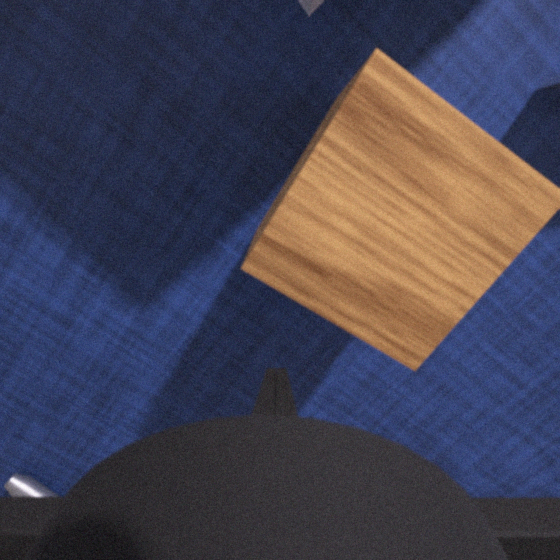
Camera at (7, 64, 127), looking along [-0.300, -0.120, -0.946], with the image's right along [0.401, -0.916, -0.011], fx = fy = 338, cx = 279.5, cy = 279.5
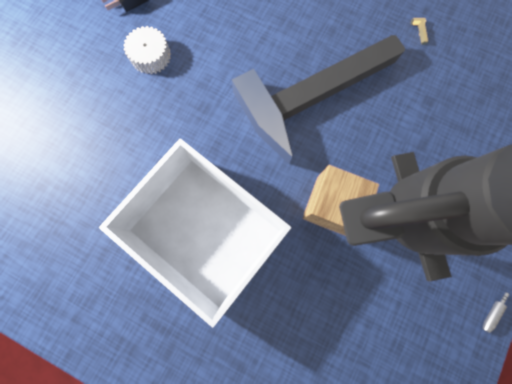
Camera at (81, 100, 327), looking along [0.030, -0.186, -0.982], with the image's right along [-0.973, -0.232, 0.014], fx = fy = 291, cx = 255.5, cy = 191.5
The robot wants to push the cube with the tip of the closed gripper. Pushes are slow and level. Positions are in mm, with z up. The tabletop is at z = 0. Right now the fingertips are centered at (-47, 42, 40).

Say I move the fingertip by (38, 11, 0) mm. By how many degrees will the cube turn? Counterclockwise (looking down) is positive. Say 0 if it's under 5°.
-19

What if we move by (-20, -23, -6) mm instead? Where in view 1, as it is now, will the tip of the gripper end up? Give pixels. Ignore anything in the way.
(316, 433)

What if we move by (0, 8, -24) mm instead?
(258, 327)

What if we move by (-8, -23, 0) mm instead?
(333, 419)

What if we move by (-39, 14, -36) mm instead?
(213, 382)
